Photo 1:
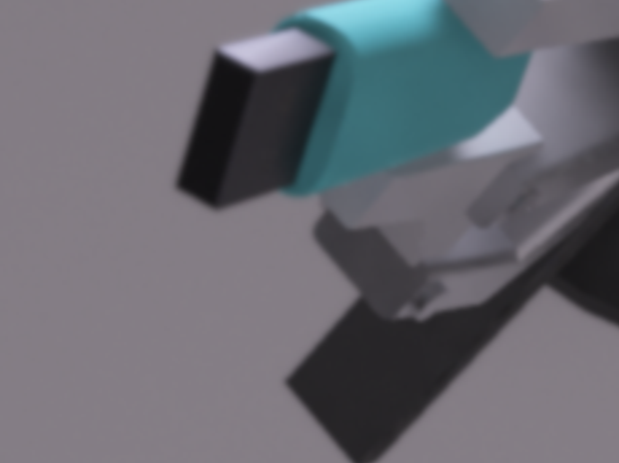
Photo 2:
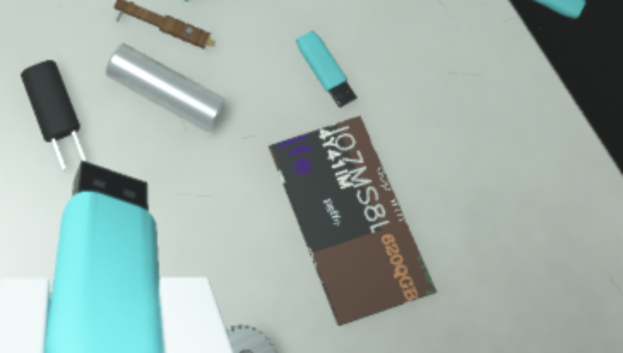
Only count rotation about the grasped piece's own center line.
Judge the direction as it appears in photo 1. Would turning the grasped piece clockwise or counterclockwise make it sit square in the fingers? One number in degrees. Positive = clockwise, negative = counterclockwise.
20.4
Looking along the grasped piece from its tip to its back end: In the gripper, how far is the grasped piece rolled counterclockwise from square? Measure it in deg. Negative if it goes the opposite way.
20.4
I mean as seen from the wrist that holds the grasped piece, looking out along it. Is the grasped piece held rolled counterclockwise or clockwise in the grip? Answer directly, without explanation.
Clockwise
